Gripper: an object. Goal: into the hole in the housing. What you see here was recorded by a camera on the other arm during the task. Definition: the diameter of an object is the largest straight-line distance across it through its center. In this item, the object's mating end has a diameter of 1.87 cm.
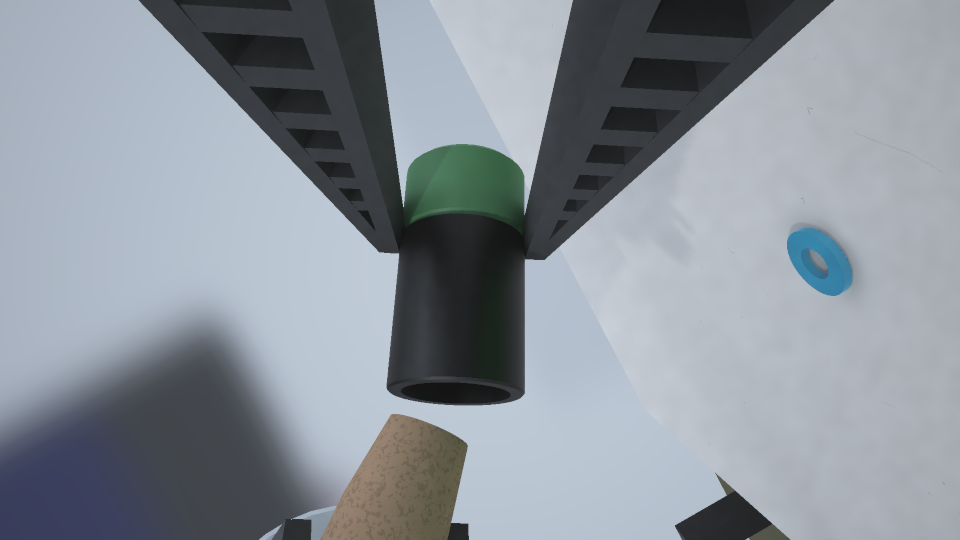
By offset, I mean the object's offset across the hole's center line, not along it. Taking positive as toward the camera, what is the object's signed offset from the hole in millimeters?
-2.5 mm
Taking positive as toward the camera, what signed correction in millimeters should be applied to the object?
+2.5 mm
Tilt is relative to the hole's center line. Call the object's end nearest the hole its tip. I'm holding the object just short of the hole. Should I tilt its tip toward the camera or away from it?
Toward the camera.
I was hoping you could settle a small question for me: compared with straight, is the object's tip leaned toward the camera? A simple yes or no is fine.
No
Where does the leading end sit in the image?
[428, 431]
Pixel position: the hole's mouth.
[455, 393]
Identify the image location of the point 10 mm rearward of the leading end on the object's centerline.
[406, 488]
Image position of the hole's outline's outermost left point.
[400, 391]
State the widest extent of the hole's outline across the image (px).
110
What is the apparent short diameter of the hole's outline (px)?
21
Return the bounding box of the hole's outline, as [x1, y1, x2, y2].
[400, 382, 510, 403]
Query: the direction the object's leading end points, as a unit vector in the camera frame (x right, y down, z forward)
[0.34, -0.83, 0.44]
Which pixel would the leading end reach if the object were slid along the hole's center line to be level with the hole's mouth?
[431, 395]
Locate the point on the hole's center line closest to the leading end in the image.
[454, 430]
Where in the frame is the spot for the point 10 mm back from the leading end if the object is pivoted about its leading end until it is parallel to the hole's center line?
[425, 492]
